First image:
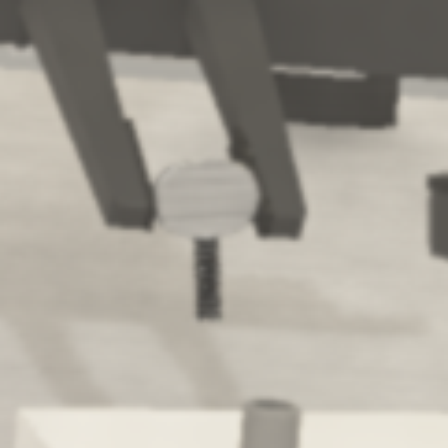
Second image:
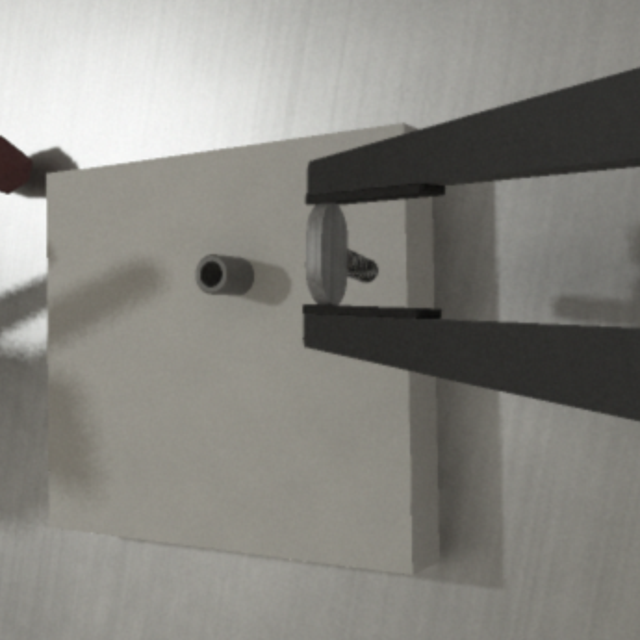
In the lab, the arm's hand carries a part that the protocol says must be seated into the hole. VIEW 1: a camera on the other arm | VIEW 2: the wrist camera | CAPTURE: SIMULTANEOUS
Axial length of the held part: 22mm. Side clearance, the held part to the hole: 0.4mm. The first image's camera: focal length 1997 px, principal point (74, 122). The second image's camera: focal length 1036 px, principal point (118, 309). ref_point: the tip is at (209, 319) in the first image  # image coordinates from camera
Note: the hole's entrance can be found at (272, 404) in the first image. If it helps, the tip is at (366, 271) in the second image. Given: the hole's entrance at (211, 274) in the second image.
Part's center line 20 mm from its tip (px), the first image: (204, 174)
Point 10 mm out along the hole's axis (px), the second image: (180, 271)
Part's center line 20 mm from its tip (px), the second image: (318, 250)
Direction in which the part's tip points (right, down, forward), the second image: [0.55, 0.12, 0.83]
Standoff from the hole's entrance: 0.4 cm
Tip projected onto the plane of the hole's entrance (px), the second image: (376, 272)
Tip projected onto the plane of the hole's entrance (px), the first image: (206, 347)
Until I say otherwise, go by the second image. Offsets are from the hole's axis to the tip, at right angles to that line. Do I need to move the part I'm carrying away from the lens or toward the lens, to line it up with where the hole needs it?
I need to move it away from the lens.
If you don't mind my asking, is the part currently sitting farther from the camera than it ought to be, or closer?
closer
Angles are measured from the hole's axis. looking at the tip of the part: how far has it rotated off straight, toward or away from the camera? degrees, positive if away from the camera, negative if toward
+3°
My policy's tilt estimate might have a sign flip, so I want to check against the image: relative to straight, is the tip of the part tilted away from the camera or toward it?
The tip is tilted away from the camera.
